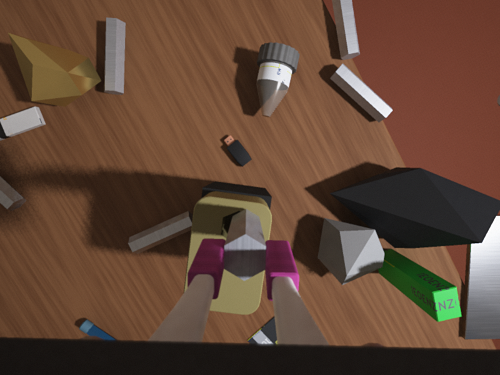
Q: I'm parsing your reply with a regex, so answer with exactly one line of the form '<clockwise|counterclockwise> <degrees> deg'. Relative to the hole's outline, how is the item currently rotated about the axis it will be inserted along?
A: counterclockwise 6 deg
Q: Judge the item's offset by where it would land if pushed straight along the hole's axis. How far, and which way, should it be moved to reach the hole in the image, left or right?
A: 5.0 mm left
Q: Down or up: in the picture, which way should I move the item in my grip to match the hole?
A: down
